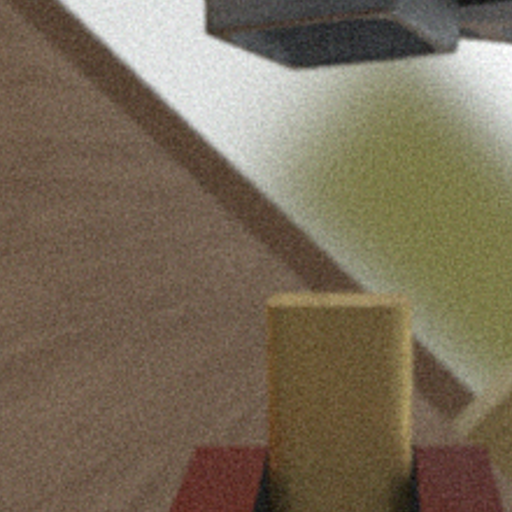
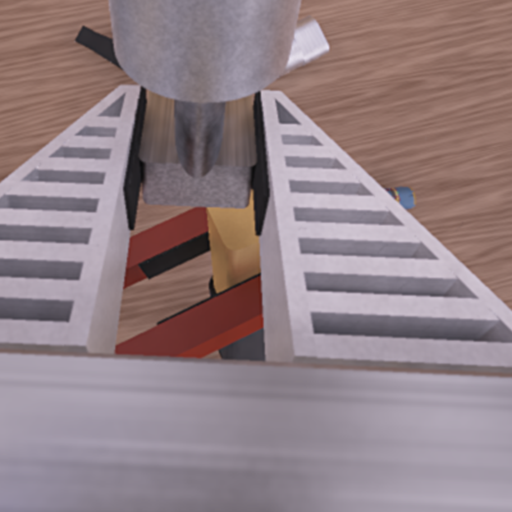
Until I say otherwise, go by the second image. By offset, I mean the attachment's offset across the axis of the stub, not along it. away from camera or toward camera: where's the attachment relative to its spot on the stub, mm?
toward camera, 4 mm
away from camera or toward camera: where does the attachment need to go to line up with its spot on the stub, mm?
away from camera, 4 mm
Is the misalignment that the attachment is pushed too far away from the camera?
No
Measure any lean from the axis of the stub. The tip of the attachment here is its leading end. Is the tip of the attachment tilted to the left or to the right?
The tip is tilted to the left.
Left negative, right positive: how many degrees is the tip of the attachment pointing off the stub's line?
-5°
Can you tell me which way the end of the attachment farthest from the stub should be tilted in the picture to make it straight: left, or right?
Left
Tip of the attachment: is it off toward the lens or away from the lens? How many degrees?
Toward the lens, 3°
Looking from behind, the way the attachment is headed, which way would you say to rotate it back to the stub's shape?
Counterclockwise.
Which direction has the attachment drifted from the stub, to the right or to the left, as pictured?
It has drifted to the left.
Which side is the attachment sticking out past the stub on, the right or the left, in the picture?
left
